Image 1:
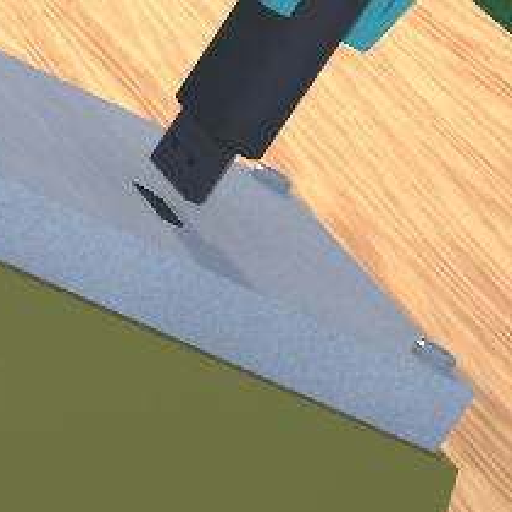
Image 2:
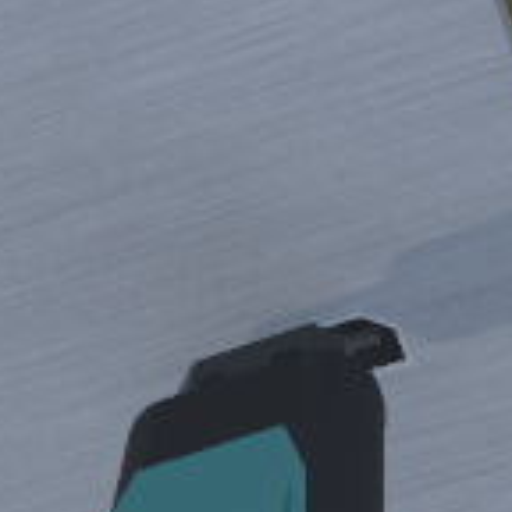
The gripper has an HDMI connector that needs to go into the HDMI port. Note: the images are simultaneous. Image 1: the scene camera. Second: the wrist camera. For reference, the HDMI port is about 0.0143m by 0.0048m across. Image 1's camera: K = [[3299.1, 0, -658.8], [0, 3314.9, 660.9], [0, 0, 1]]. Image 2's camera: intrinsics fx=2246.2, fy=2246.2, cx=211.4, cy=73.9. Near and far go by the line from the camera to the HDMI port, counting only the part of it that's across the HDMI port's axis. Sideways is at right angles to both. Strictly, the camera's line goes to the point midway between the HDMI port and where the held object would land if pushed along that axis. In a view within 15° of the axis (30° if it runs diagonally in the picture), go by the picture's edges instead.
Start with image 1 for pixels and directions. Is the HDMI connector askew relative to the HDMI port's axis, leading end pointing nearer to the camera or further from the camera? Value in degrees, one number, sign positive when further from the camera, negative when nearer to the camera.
-1
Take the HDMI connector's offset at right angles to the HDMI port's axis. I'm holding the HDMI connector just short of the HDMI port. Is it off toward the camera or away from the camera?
It's off away from the camera.
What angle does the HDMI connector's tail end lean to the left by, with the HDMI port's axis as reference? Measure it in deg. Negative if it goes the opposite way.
-2
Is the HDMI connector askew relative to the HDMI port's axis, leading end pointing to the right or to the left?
left
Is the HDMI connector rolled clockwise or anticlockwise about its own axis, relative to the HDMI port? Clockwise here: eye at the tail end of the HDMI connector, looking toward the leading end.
anticlockwise
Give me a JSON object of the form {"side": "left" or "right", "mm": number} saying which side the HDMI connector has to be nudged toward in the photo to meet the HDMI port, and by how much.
{"side": "left", "mm": 0.6}
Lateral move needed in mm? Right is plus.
-0.6 mm
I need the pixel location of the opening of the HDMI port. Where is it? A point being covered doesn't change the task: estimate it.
(159, 206)
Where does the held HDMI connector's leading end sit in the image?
(178, 184)
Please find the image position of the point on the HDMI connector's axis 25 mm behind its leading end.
(282, 29)
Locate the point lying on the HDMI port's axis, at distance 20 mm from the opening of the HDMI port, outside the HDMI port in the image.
(238, 80)
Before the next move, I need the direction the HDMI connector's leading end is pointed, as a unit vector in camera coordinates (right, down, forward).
[-0.47, 0.78, 0.41]
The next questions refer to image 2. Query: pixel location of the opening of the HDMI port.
(311, 359)
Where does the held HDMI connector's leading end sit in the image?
(263, 365)
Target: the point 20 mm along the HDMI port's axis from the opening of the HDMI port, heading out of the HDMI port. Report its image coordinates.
(303, 499)
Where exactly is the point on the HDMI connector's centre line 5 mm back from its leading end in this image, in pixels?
(259, 396)
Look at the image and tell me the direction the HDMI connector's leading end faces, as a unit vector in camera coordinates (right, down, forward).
[0.08, -0.35, 0.93]
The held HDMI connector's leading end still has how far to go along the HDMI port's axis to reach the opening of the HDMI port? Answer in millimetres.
3.1 mm
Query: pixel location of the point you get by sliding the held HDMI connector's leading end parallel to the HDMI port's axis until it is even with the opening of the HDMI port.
(265, 345)
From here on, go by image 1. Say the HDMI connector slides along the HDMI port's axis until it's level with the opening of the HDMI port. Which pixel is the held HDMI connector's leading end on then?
(166, 203)
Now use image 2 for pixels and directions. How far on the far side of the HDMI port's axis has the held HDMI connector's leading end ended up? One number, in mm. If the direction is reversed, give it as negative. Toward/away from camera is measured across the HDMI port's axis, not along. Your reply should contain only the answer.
-0.9
